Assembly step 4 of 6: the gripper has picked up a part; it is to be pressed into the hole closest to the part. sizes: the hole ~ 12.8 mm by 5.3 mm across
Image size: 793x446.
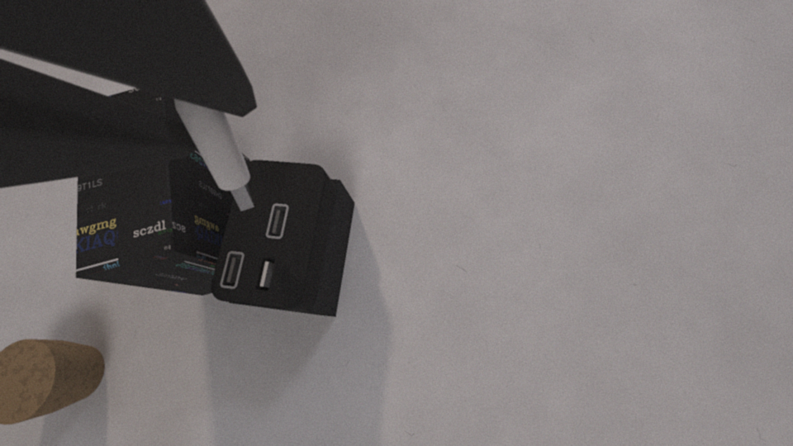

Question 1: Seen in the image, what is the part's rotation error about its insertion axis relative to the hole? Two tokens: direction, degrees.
anticlockwise 35
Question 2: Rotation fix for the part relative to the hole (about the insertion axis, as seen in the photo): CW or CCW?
CW
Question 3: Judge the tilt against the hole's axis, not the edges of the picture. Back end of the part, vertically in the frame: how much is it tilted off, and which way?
23°, up
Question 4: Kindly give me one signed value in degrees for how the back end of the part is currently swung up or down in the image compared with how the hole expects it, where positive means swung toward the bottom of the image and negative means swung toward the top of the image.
-23°
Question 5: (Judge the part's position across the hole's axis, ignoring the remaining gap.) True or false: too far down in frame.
False
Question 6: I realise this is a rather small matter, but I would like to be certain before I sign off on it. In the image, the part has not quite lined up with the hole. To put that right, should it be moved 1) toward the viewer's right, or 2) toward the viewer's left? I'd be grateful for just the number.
1
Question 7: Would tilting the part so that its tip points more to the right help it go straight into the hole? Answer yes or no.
yes
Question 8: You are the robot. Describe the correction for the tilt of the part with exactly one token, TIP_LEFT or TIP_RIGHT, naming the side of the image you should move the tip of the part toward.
TIP_RIGHT
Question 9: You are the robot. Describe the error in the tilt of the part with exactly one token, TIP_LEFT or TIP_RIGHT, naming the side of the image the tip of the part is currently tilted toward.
TIP_LEFT
